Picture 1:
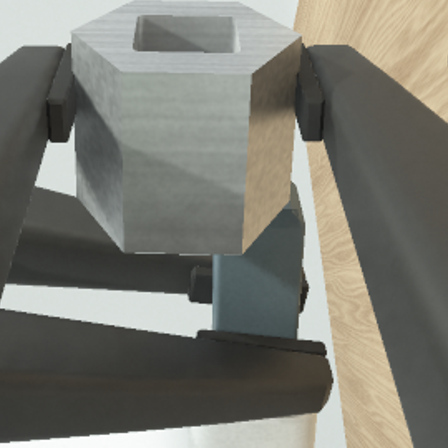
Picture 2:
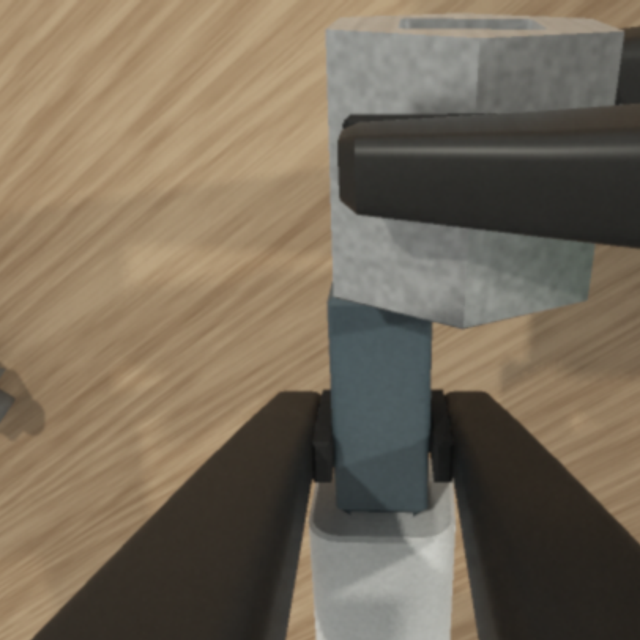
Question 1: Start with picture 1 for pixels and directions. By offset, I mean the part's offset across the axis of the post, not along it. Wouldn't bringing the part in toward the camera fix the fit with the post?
No
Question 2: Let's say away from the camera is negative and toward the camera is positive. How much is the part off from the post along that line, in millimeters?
+9 mm
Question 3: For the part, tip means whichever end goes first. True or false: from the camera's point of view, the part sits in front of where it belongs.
True
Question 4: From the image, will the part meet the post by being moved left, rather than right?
No
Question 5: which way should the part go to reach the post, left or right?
right
